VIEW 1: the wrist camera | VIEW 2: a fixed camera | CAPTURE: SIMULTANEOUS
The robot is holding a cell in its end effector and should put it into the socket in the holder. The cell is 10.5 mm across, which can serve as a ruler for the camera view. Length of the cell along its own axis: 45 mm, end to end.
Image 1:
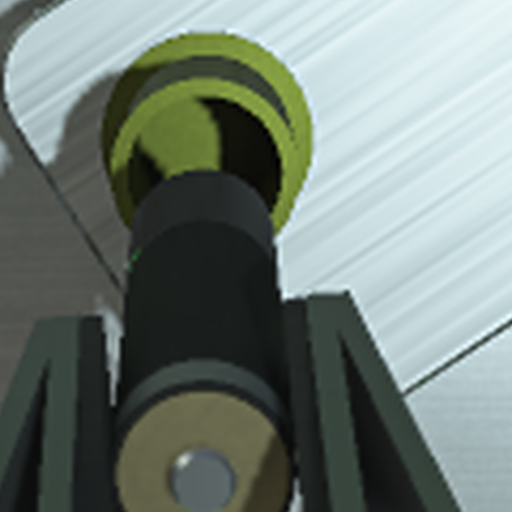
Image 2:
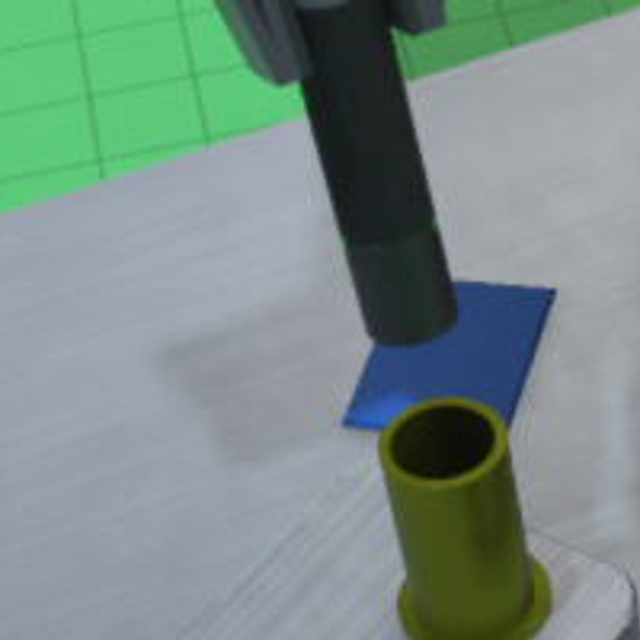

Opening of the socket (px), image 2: (442, 442)
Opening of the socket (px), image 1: (204, 174)
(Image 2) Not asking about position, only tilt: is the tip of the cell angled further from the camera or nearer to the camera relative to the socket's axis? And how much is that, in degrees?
8° nearer
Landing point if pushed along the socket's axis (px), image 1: (204, 209)
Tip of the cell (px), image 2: (412, 322)
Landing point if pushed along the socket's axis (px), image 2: (434, 427)
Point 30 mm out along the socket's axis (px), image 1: (201, 227)
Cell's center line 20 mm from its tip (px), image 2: (372, 162)
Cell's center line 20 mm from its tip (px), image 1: (202, 330)
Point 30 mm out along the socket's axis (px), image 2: (400, 236)
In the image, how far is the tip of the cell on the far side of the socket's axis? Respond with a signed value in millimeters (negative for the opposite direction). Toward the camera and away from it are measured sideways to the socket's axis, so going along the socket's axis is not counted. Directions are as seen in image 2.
2.7
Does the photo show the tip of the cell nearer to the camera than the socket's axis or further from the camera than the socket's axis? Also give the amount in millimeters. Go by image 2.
2.7 mm further
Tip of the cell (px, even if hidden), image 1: (202, 238)
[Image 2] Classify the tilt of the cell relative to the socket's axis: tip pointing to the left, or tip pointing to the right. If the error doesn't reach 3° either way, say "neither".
neither
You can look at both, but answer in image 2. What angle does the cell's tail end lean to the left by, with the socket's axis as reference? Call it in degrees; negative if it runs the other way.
2
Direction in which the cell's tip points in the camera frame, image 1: [0.00, -0.08, 1.00]
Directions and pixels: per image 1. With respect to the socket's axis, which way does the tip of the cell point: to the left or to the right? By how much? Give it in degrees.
1° left
